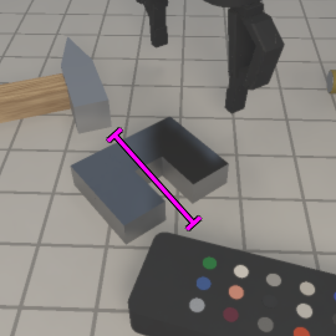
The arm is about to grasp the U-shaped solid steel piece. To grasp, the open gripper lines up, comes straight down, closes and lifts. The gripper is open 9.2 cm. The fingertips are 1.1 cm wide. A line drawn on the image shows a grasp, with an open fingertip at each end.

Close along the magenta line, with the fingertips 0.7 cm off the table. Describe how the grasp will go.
It's held firmly, and lifts cleanly.
